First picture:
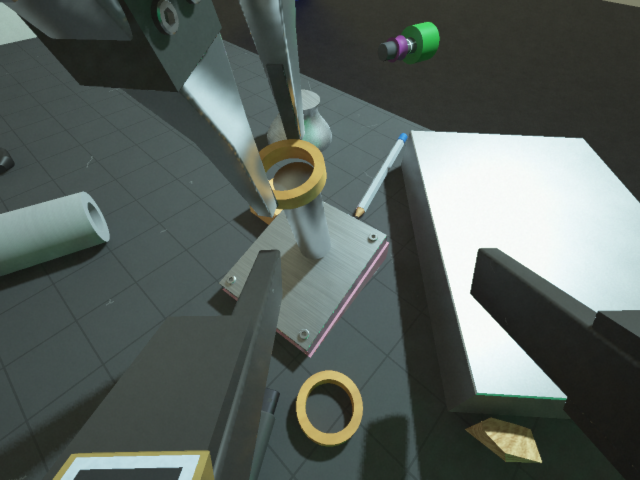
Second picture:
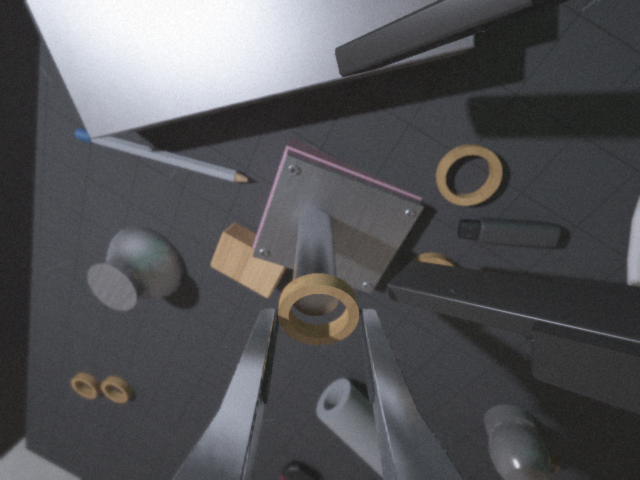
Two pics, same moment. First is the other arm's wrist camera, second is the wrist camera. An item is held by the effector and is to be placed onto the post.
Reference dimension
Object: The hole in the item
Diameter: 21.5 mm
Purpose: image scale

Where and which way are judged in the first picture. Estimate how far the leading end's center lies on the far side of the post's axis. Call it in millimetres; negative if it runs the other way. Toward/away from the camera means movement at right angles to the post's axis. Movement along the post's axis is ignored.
-0.3
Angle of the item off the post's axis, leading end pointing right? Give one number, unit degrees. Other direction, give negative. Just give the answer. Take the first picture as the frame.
0
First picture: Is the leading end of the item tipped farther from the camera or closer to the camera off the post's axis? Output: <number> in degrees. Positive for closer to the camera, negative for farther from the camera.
0
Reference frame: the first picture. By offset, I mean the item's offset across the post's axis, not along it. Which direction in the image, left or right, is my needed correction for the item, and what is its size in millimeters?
Right, 2.0 mm
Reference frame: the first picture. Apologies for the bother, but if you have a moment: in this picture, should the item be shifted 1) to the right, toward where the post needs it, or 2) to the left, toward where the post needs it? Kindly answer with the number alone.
1
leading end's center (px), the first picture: [289, 179]
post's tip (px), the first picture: [295, 179]
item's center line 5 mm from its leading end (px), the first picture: [287, 170]
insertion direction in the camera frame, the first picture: [0.13, 0.47, 0.87]
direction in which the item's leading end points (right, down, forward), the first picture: [0.13, 0.47, 0.88]
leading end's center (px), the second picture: [318, 304]
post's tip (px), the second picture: [315, 298]
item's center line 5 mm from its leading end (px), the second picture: [318, 313]
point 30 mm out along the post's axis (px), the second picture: [314, 366]
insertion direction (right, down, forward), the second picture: [0.00, -0.52, 0.85]
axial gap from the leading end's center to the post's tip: 1.3 mm
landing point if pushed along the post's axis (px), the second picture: [318, 301]
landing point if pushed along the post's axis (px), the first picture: [290, 181]
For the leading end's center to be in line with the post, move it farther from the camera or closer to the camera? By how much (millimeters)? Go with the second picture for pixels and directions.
1.5 mm closer
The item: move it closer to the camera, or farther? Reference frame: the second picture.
Closer
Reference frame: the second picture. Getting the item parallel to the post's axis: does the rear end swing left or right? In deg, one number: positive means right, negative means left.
0
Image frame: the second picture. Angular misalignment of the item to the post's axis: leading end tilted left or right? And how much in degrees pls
0°
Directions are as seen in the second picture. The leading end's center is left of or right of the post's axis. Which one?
right
